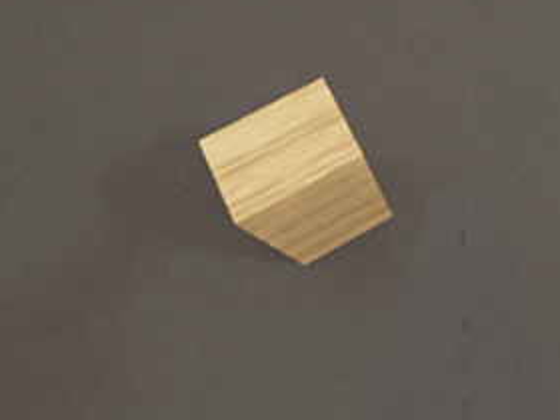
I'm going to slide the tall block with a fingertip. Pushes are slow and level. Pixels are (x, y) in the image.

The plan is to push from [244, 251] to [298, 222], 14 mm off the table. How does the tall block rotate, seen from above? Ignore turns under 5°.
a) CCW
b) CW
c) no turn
c
